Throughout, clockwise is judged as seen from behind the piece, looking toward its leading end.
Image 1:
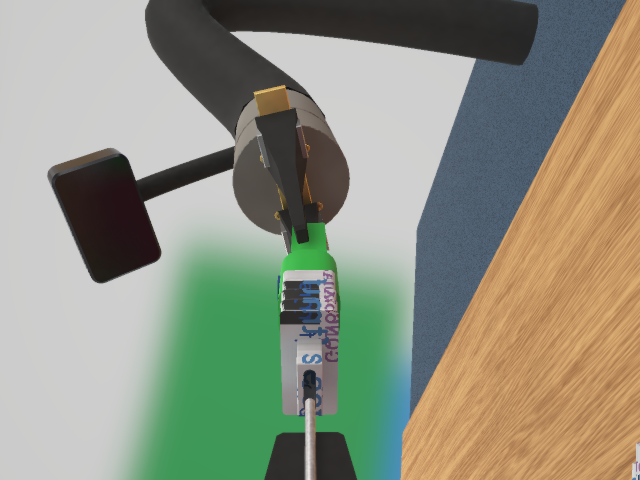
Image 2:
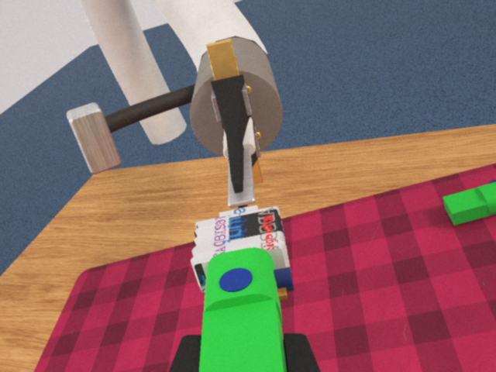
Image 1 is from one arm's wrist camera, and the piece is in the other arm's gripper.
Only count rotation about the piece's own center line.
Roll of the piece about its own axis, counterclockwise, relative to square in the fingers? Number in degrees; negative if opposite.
+11.8
